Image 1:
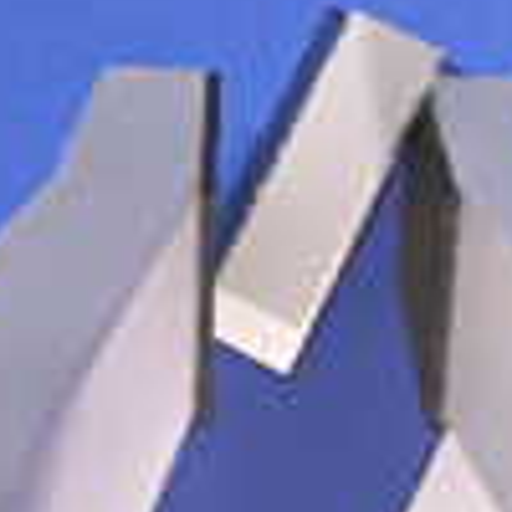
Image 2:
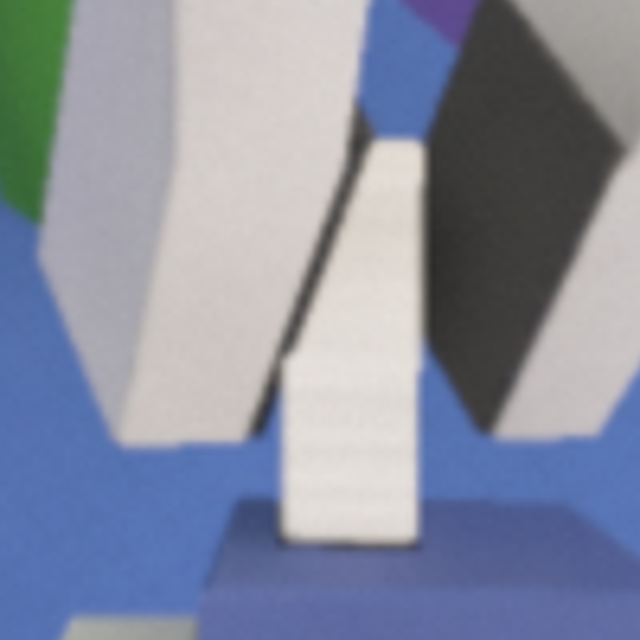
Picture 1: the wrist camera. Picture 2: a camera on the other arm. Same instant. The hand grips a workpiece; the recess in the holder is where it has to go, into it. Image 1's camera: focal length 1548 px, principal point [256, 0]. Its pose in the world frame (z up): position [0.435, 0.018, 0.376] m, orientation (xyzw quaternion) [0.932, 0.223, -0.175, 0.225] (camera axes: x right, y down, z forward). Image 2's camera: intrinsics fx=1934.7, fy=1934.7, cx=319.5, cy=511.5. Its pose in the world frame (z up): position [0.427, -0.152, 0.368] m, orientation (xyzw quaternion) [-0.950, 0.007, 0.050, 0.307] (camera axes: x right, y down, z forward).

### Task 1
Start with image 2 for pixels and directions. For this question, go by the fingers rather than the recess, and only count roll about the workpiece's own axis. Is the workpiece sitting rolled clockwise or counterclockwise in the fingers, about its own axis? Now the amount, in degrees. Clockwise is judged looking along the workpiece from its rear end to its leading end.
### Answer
26° clockwise
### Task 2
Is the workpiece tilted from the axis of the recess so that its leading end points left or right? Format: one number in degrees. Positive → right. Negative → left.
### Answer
0
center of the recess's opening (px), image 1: [311, 228]
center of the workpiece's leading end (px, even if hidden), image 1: [310, 229]
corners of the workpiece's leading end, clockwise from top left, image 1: [335, 98], [403, 132], [284, 368], [213, 330]
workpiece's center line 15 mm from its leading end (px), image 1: [320, 194]
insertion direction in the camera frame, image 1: [-0.03, 0.34, 0.94]
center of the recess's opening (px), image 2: [344, 526]
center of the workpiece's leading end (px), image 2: [344, 521]
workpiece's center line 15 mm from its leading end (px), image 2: [347, 308]
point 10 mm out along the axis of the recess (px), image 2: [347, 385]
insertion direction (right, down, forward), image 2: [-0.02, 0.99, 0.10]
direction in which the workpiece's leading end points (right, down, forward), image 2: [-0.01, 0.99, 0.10]
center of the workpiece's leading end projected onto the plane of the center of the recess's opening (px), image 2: [344, 526]
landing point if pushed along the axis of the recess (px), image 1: [310, 230]
